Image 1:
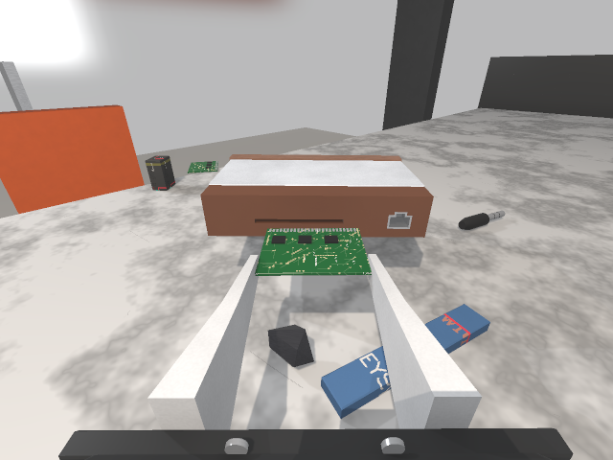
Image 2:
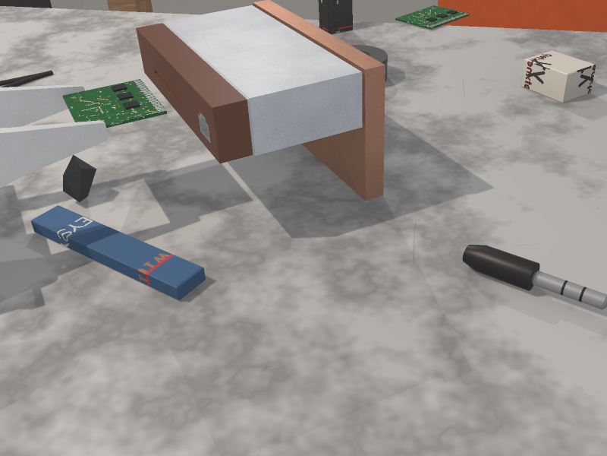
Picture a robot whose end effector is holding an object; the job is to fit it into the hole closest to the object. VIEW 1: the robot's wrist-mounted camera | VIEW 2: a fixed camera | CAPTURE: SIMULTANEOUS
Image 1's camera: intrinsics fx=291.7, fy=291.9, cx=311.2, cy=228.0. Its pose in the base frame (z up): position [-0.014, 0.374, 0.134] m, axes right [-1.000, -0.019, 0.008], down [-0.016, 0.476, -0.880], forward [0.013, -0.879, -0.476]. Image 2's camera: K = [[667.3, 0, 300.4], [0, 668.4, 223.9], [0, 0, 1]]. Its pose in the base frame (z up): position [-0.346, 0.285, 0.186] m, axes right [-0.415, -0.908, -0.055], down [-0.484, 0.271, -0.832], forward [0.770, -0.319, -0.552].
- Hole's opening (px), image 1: (299, 221)
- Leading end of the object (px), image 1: (312, 229)
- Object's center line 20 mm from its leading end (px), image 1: (313, 247)
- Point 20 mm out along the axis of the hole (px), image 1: (297, 238)
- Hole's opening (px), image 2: (167, 86)
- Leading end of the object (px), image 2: (153, 95)
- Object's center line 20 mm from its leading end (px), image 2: (114, 103)
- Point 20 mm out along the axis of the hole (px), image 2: (131, 94)
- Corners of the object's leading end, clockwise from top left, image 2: (140, 79), (166, 110), (166, 113), (141, 82)
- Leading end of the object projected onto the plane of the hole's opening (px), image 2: (172, 91)
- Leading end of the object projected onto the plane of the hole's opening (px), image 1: (312, 221)
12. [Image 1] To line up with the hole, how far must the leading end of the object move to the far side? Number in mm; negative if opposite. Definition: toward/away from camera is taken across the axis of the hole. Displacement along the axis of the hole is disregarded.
0
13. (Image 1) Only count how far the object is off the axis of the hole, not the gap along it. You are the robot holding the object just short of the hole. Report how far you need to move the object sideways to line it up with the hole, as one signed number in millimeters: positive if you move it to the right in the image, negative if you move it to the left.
-8 mm
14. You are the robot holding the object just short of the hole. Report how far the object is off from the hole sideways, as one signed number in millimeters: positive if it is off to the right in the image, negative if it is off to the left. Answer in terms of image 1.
+8 mm
